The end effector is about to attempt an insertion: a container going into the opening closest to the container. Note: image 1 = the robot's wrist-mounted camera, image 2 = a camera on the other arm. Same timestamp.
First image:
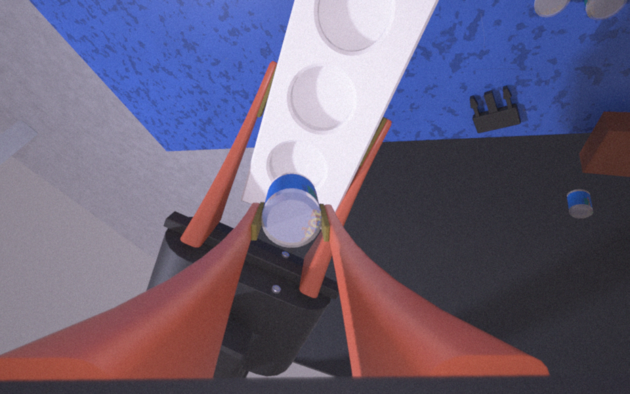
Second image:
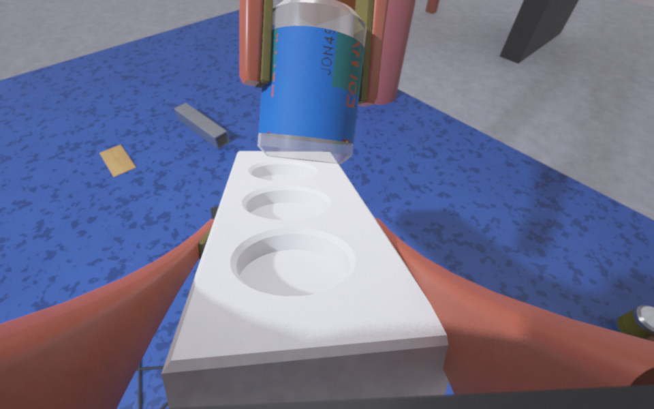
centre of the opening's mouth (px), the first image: [296, 169]
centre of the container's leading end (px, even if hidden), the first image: [292, 194]
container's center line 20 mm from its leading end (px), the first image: [291, 212]
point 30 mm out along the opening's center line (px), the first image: [284, 200]
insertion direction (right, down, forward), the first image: [0.12, -0.50, 0.86]
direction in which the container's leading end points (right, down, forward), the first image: [-0.06, -0.33, 0.94]
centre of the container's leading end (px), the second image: [304, 159]
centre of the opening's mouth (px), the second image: [294, 256]
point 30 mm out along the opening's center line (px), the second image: [295, 135]
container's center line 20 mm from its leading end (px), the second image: [313, 65]
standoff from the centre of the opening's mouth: 24.5 mm
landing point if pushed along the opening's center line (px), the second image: [302, 254]
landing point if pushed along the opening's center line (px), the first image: [300, 170]
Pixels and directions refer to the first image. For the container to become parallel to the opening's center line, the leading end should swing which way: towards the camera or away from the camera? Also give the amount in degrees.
14 deg towards
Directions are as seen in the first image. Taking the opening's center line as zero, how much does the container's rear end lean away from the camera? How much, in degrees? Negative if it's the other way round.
-14
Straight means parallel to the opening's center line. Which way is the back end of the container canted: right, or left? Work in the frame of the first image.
It's canted right.
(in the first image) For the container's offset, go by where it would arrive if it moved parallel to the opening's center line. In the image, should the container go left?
Yes
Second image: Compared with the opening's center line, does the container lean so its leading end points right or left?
left
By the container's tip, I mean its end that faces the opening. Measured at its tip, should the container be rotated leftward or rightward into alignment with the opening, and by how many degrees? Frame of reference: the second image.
Rightward, 5°
